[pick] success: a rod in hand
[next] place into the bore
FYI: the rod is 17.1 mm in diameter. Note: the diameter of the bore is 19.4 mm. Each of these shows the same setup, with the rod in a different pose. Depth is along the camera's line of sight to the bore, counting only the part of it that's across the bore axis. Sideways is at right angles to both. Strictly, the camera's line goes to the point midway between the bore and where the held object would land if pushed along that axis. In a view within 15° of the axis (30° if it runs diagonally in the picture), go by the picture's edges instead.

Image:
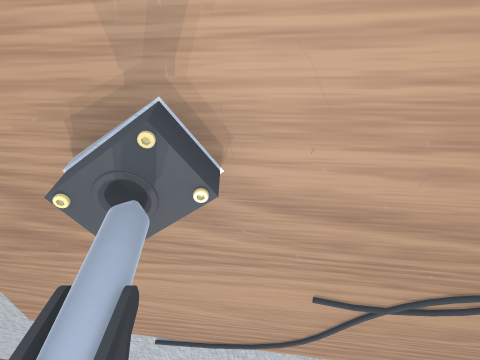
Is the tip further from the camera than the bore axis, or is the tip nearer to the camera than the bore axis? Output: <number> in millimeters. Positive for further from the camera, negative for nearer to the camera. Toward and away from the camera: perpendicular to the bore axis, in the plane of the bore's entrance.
-2.7
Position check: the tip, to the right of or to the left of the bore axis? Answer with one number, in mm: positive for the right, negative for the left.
+4.4
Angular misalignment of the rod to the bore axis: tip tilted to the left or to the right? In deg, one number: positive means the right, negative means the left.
-1.4
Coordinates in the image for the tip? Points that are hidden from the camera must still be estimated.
(134,204)
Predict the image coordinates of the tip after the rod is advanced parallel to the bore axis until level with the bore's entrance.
(136,199)
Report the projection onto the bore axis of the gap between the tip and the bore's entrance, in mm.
3.6

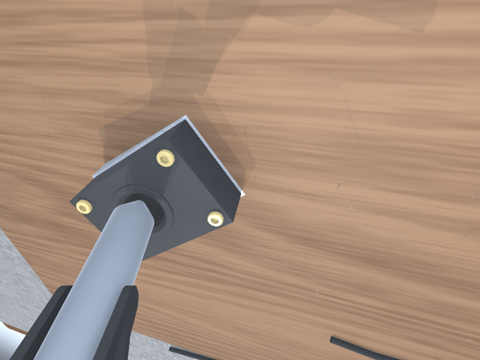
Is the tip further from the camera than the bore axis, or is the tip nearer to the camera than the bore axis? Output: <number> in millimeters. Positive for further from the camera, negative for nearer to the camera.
-5.2
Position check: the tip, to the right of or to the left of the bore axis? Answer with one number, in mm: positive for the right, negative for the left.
-3.0
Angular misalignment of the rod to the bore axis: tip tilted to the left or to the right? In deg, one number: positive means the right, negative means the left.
-8.4
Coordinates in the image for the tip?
(139,204)
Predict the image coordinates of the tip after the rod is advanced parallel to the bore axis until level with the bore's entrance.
(140,203)
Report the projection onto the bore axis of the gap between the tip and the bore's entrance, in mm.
1.0

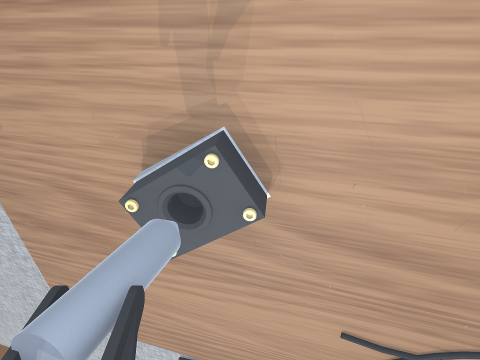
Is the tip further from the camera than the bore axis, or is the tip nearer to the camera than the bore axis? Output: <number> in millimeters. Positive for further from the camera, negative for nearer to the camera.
-6.1
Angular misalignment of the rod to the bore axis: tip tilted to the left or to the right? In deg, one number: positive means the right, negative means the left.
+10.3
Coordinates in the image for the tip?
(173,225)
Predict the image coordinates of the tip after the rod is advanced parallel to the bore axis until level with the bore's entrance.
(186,201)
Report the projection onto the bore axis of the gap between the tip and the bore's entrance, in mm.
21.0

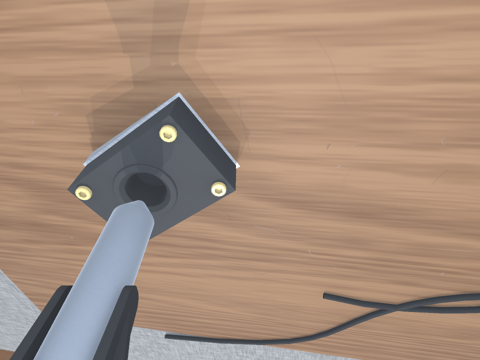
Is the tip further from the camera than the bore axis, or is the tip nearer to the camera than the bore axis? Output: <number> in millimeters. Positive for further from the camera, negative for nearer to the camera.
0.0
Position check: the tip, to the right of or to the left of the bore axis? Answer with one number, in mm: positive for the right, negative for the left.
0.0
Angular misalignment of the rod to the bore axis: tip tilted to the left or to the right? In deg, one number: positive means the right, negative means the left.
0.0
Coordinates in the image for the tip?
(139,204)
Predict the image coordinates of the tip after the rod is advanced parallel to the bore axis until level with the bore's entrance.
(144,192)
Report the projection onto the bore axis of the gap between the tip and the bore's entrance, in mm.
8.5
